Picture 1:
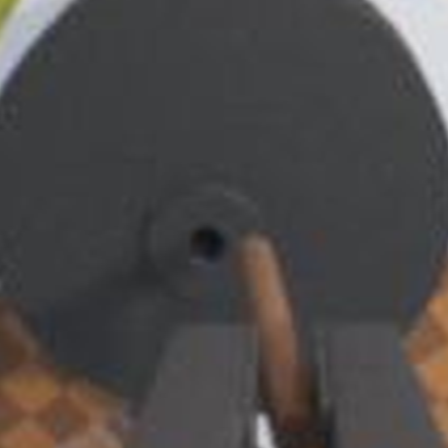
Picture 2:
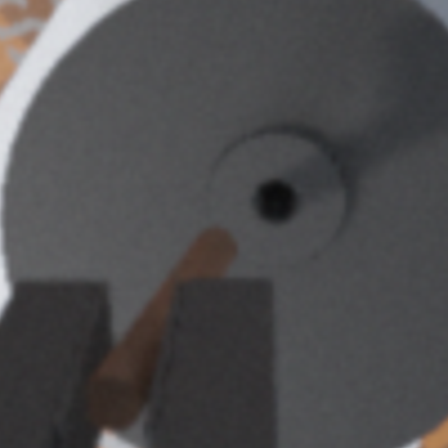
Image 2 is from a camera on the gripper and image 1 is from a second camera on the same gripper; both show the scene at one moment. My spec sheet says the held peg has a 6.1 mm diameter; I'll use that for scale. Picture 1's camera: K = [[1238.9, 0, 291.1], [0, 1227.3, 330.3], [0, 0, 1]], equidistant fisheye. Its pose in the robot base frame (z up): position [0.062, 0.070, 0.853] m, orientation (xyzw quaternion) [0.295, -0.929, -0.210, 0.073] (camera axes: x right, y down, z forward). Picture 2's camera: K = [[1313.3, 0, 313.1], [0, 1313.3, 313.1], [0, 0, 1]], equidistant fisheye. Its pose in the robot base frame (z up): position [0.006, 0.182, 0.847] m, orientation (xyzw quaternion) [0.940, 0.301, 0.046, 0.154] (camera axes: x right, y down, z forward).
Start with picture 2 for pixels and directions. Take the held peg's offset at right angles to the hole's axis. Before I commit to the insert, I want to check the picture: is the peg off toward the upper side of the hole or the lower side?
It's off toward the lower side in the picture.

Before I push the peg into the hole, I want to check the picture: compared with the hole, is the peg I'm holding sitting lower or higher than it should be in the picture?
lower

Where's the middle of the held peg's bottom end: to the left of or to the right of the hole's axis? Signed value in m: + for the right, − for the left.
-0.0081

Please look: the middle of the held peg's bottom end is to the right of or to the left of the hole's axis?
Left

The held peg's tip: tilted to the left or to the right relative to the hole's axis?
Right

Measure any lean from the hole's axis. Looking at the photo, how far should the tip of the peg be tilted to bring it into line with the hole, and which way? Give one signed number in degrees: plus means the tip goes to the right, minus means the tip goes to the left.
-6°
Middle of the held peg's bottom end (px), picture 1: (252, 254)
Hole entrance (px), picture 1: (206, 245)
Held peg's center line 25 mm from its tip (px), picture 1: (268, 321)
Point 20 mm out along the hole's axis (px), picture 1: (199, 293)
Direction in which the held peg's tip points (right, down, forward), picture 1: [-0.12, -0.43, 0.89]
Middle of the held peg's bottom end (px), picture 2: (215, 248)
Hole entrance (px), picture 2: (276, 201)
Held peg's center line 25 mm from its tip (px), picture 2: (178, 303)
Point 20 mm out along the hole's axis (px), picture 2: (271, 236)
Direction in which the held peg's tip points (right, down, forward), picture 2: [0.11, -0.32, 0.94]
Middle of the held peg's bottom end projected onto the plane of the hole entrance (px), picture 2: (222, 224)
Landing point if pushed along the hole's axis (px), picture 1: (253, 225)

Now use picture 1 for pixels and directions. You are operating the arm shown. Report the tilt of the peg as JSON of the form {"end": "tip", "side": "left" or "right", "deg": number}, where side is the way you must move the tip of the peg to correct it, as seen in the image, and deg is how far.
{"end": "tip", "side": "right", "deg": 6}
